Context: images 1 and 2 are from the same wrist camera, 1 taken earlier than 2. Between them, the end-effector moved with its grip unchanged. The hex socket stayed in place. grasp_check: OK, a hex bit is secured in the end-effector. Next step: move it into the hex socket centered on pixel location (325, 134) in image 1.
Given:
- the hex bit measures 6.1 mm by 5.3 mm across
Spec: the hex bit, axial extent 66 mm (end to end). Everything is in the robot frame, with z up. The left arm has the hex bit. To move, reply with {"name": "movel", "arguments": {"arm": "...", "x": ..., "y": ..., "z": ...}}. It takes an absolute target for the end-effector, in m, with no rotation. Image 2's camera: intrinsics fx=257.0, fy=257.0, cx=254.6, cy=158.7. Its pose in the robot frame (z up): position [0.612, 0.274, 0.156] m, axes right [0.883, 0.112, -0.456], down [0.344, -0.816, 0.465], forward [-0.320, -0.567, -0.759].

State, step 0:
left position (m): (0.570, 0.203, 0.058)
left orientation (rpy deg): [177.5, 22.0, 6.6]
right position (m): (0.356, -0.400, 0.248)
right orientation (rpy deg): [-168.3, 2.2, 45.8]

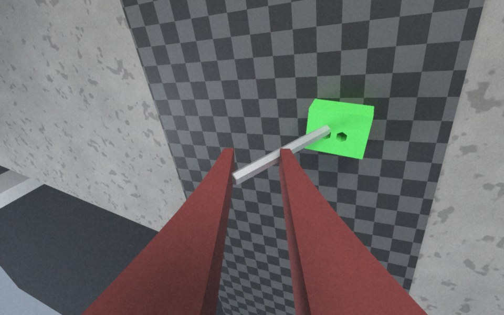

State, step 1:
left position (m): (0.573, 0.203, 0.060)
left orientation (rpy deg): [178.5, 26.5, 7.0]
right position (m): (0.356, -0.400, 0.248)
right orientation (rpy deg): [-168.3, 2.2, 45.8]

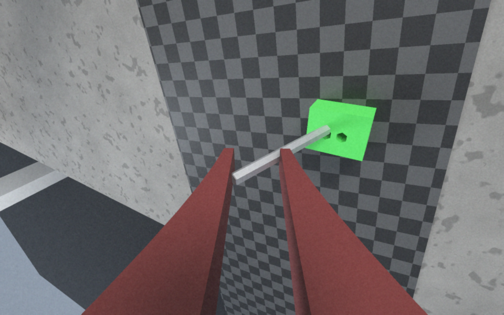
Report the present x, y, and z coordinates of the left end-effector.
(0.573, 0.203, 0.060)

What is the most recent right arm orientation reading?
[-168.3, 2.2, 45.8]
